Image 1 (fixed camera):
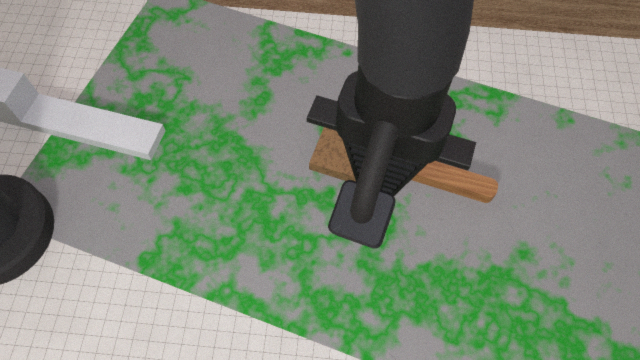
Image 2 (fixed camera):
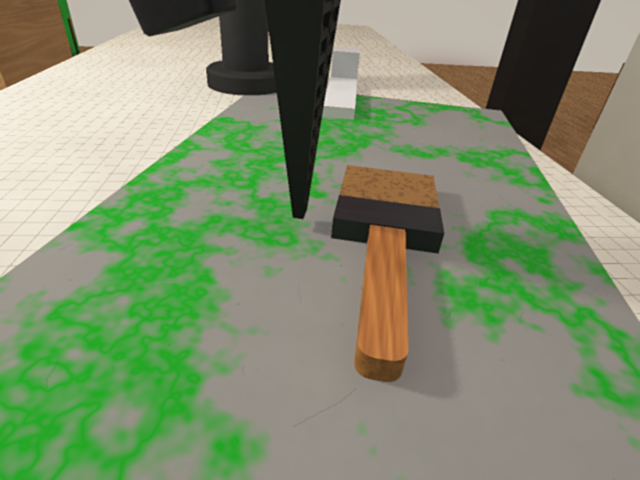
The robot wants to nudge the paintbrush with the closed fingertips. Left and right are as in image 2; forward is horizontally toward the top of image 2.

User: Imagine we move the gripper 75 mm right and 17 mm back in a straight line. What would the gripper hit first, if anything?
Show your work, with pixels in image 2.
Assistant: Path of the gripper's tip: (300, 213) to (441, 237)
Height above the table: 7 mm to 7 mm
After 16 mm, a finger hits the paintbrush at (334, 214).
Answer: The paintbrush
